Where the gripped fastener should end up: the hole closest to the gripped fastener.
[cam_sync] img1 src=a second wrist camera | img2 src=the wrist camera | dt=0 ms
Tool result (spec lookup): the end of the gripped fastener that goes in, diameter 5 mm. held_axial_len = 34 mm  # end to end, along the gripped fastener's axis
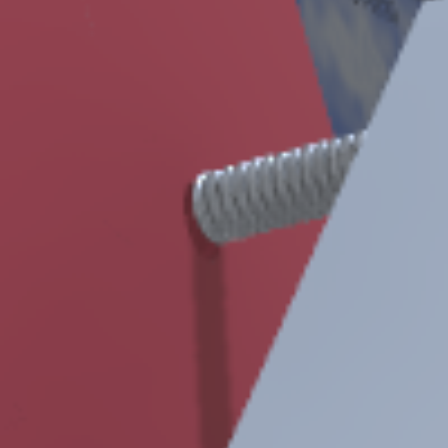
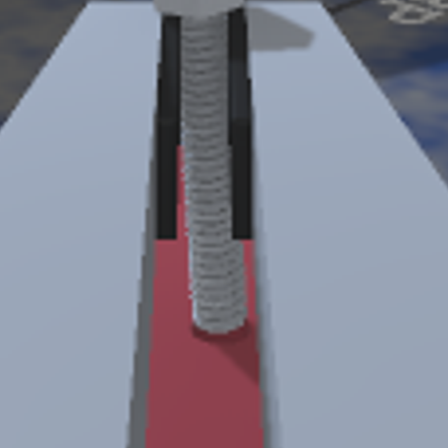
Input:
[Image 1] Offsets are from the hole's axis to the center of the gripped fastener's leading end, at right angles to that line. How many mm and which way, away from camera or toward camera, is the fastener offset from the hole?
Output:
0.9 mm away from the camera.
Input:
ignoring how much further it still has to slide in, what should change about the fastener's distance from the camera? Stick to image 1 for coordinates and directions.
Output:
make it closer
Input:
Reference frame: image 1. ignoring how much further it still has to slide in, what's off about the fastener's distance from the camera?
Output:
it's too far
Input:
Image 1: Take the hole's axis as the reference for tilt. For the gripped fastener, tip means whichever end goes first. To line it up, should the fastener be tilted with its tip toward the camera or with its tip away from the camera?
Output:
Tilt it 6° with its tip toward the camera.
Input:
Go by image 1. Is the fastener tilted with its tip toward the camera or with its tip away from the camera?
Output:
It's tilted 6° with its tip away from the camera.
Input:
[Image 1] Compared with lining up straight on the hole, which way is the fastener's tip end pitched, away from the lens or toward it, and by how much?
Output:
Away from the lens, 6°
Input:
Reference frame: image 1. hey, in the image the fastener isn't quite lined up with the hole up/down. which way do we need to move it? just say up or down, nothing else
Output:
down
